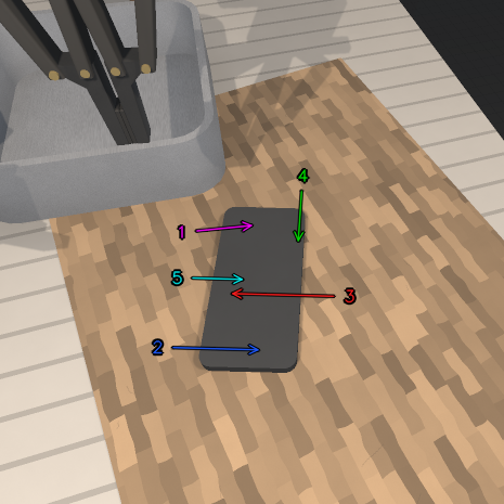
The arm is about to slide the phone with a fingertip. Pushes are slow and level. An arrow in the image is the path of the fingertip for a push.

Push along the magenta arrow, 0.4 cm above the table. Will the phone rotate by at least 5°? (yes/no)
yes
